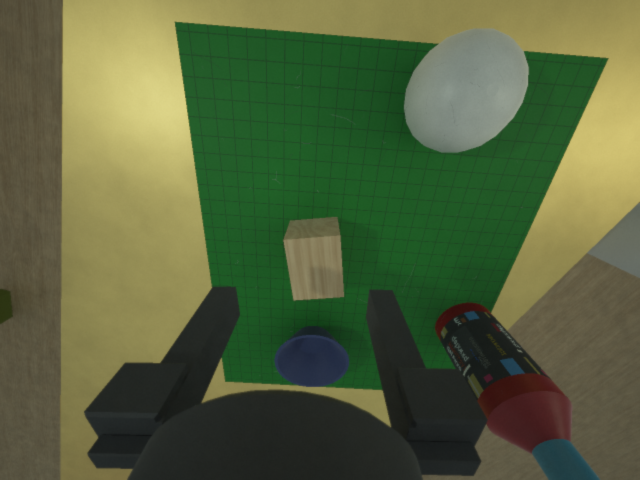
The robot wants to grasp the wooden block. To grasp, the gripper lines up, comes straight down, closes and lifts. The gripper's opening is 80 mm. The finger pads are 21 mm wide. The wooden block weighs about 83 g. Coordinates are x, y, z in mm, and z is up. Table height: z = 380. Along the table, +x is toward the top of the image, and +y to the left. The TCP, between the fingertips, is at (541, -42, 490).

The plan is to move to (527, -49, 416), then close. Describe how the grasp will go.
It's held firmly, and lifts cleanly.

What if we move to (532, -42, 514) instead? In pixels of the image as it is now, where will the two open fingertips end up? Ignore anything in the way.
(226, 342) and (373, 345)

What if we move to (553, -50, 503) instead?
(243, 299) and (388, 302)

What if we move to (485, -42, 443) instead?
(263, 317) and (353, 319)

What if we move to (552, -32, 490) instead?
(219, 285) and (353, 288)

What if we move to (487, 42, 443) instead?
(170, 315) and (259, 317)

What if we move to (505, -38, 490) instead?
(240, 343) and (358, 345)

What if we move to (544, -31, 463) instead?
(235, 273) and (346, 275)

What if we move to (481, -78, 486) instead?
(300, 362) and (408, 365)
